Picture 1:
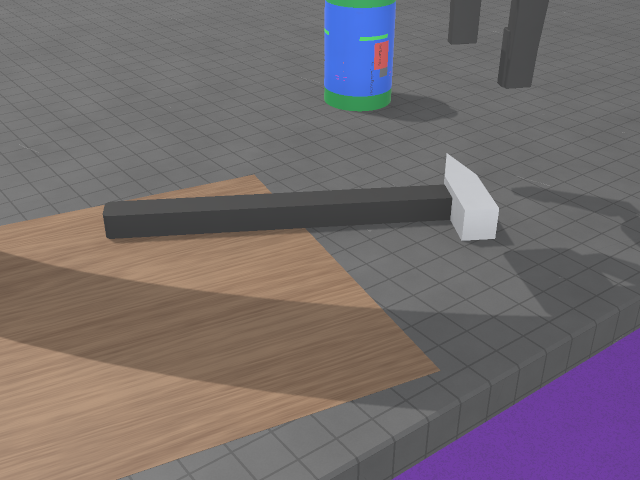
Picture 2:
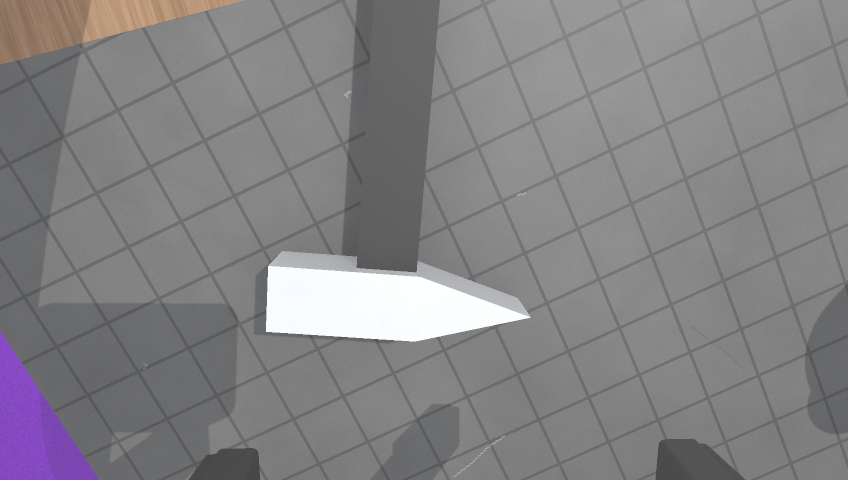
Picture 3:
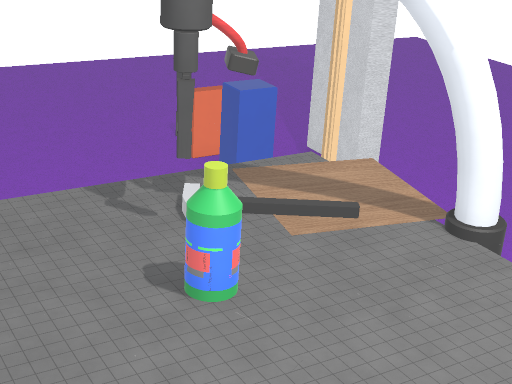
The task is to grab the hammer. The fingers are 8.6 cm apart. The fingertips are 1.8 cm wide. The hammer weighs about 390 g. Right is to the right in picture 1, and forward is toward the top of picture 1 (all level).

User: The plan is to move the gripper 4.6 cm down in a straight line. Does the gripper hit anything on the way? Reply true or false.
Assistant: false
